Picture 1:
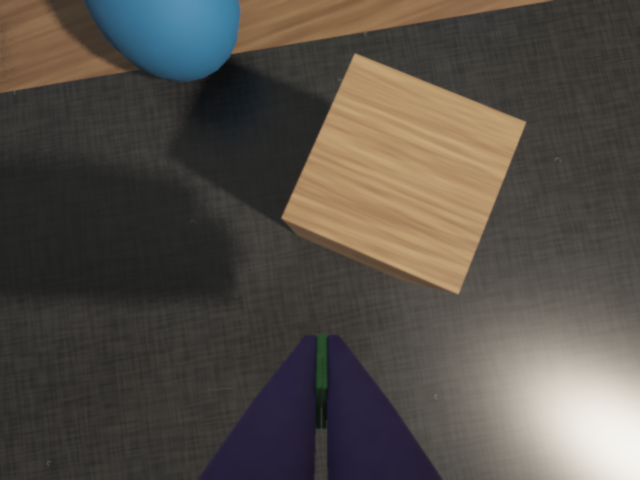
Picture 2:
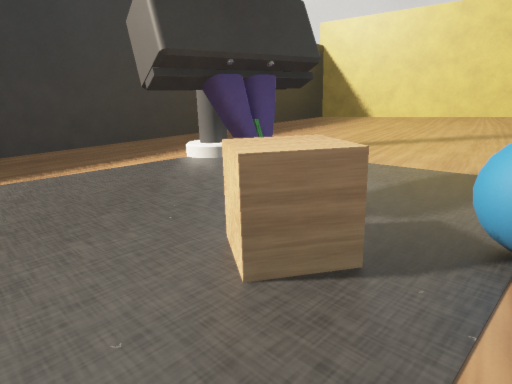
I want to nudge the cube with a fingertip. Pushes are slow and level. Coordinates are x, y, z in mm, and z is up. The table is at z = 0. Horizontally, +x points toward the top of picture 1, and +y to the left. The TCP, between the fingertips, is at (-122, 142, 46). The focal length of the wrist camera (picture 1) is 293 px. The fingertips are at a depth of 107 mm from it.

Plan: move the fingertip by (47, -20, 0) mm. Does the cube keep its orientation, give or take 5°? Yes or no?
Yes

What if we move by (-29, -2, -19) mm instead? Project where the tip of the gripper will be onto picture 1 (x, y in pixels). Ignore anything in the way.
(326, 408)

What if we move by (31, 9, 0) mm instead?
(299, 268)

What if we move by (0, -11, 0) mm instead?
(352, 352)
